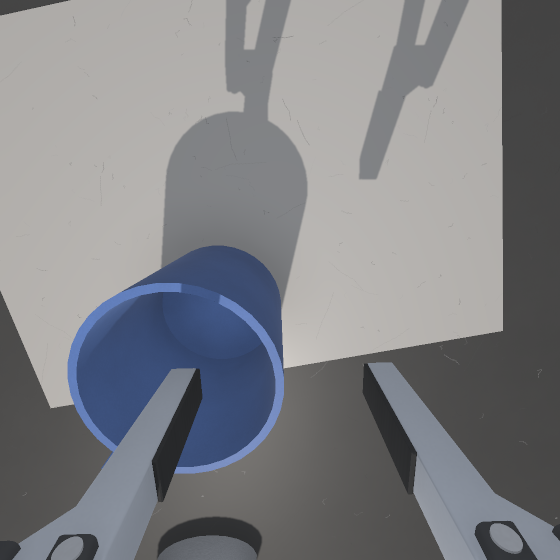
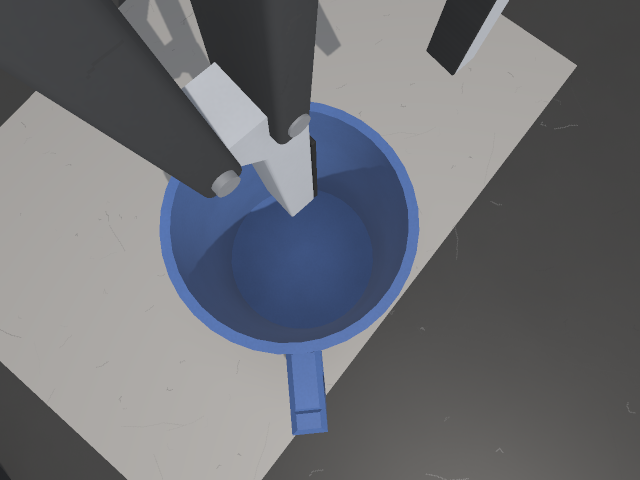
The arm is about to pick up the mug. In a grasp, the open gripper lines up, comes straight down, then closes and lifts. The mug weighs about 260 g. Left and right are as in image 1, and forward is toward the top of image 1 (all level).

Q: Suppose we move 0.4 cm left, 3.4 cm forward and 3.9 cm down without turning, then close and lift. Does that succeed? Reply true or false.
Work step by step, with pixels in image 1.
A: Open fingertips: (208, 272) and (337, 268)
Their height above the table: 6.5 cm
Way in: a finger hits the mug at (189, 294).
Answer: false

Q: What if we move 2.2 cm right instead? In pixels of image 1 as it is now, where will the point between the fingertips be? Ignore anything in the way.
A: (341, 380)

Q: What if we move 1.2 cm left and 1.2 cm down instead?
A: (252, 365)

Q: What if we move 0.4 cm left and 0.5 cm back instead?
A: (270, 393)

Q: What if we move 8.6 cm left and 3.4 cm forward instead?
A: (33, 295)
